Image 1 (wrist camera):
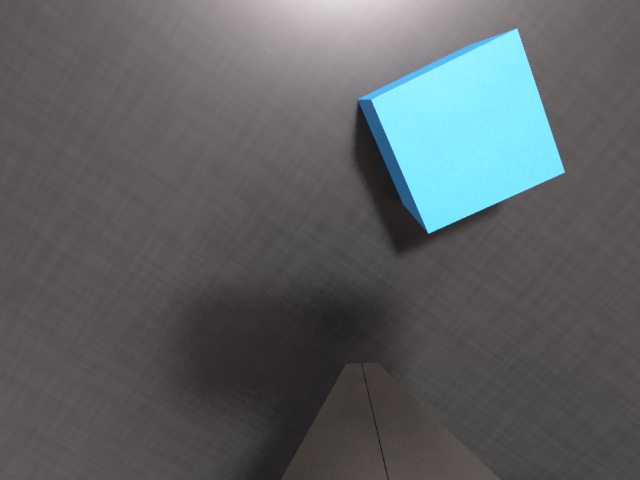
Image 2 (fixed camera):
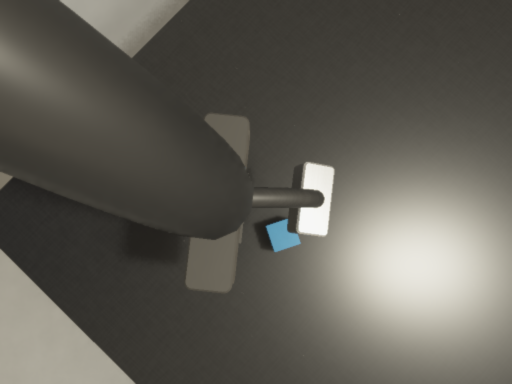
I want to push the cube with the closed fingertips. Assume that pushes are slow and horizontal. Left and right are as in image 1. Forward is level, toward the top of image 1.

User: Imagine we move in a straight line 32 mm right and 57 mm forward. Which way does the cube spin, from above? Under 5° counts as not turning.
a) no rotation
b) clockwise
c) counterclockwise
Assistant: c

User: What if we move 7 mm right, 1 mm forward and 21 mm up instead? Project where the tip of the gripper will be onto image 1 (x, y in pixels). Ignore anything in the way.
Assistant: (406, 424)

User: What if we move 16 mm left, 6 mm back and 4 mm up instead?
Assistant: (296, 407)

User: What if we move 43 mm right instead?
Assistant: (534, 371)
